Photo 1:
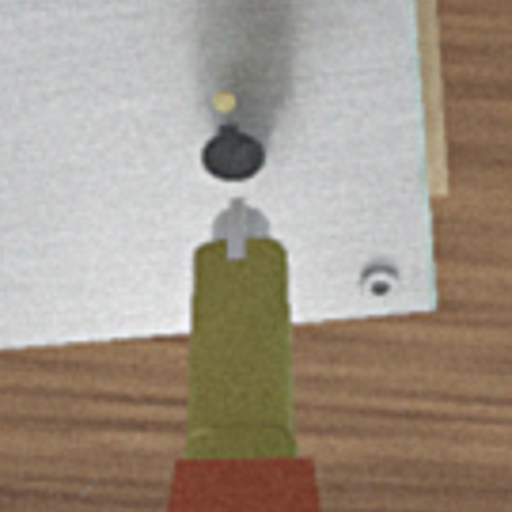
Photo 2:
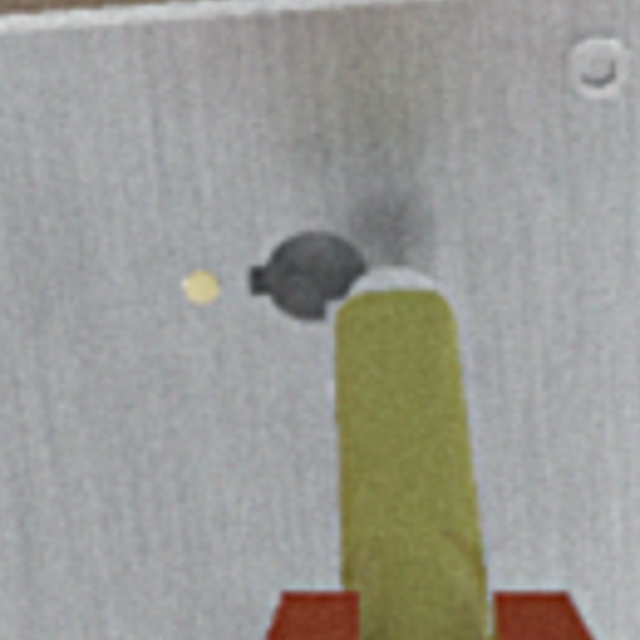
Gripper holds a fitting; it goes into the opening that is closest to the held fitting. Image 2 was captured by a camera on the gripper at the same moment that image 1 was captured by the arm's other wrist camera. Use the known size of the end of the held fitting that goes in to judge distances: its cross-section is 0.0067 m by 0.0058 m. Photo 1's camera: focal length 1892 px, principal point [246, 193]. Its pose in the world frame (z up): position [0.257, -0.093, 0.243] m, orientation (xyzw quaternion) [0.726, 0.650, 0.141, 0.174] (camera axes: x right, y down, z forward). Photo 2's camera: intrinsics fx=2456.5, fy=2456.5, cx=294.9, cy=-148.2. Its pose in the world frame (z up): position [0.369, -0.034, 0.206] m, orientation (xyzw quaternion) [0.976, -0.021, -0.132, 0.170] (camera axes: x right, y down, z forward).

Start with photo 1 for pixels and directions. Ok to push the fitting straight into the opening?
No. Move the fitting 0.8 mm to the left and 4.5 mm toward the viewer. Then push it straight in.
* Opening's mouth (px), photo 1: [233, 157]
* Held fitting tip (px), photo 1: [241, 226]
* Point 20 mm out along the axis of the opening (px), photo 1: [233, 302]
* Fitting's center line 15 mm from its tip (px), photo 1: [240, 339]
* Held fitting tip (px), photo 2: [393, 308]
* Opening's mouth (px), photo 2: [315, 277]
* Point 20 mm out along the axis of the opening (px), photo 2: [317, 464]
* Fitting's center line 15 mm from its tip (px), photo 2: [404, 454]
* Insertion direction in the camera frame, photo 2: [0.00, -0.33, 0.94]
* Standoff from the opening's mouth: 4.8 mm
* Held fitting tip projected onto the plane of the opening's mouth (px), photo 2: [391, 268]
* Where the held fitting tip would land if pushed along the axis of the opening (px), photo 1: [241, 193]
